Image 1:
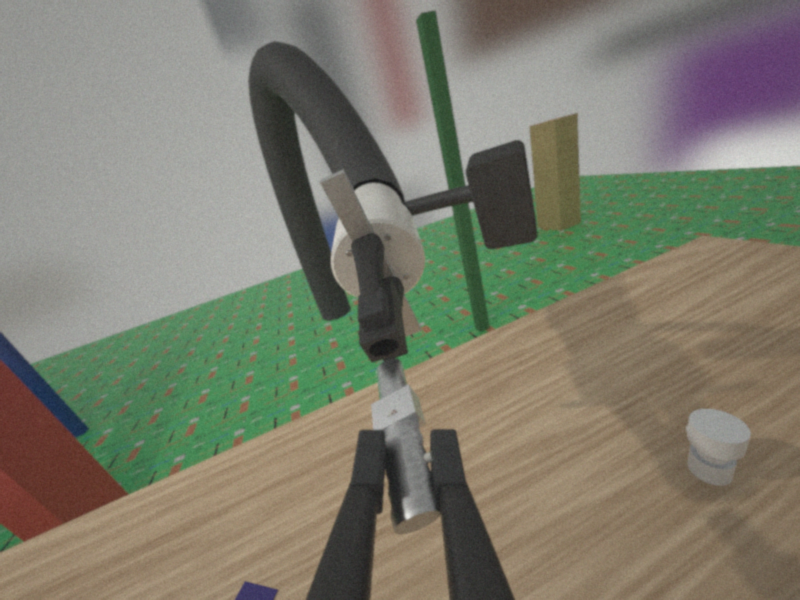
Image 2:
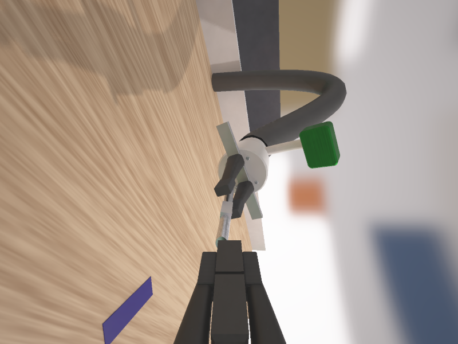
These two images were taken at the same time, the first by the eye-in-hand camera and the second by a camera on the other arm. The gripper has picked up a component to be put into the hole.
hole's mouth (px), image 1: (383, 347)
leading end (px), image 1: (388, 366)
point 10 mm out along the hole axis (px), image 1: (384, 362)
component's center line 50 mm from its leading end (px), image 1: (405, 459)
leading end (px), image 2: (221, 243)
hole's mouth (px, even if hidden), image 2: (229, 251)
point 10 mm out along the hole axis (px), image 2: (229, 240)
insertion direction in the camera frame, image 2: [0.00, 0.37, -0.93]
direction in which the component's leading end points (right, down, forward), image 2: [-0.09, 0.46, -0.88]
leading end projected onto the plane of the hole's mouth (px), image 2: (220, 251)
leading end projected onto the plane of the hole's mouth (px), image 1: (388, 355)
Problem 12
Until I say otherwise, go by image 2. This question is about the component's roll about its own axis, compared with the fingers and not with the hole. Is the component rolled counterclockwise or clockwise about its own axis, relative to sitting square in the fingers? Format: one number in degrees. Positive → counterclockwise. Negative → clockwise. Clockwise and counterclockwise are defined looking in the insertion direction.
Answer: 29
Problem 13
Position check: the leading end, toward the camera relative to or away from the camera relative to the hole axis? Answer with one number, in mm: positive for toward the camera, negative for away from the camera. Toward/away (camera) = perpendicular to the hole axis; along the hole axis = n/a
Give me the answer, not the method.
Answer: -0.4
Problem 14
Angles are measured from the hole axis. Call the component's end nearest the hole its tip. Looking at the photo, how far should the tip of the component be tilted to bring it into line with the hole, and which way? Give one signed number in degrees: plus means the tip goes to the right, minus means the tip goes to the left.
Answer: 5°
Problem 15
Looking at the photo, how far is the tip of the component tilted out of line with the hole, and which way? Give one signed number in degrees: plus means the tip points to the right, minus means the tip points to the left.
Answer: -5°
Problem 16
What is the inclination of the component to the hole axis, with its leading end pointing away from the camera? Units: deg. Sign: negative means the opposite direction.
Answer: 6
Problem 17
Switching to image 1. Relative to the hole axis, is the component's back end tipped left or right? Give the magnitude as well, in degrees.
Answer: right, 4 deg
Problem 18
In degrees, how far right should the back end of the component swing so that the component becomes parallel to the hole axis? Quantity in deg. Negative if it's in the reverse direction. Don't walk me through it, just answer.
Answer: -4
